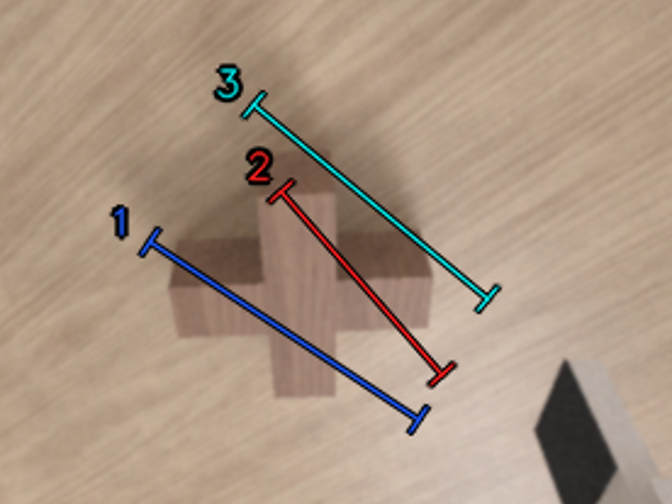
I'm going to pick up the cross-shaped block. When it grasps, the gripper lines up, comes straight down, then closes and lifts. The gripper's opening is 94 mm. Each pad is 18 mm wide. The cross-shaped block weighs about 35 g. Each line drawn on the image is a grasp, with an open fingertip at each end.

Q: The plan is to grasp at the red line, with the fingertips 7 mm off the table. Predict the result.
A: A finger hits the cross-shaped block on the way in.
